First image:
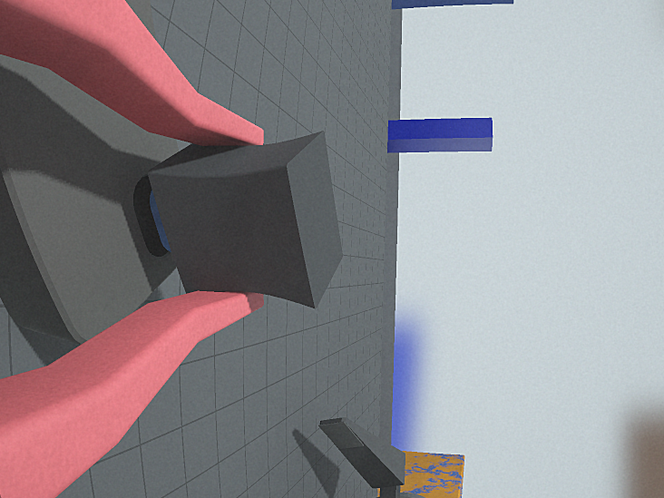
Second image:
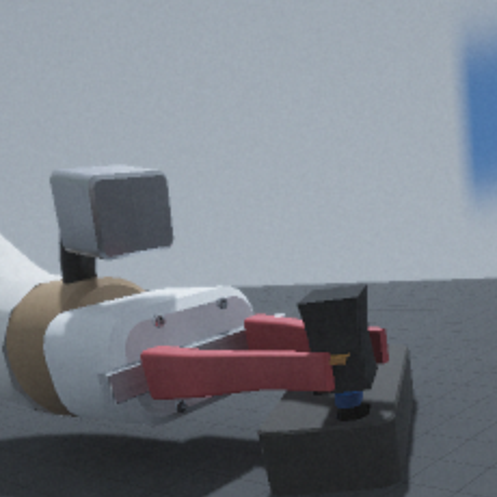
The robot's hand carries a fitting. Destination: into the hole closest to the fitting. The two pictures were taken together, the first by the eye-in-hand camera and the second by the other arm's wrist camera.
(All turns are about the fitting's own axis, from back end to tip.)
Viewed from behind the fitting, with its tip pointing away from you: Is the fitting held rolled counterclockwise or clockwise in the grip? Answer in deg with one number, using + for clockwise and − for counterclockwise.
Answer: -27
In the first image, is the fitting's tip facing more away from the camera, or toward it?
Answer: Away
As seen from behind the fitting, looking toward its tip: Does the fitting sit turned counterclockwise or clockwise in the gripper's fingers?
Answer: Counterclockwise
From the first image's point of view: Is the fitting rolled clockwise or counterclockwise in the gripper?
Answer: Counterclockwise
